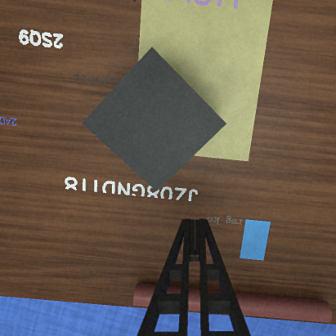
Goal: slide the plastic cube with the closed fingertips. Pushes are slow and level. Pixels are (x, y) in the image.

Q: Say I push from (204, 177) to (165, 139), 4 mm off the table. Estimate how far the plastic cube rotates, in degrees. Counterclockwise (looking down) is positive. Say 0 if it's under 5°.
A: -19
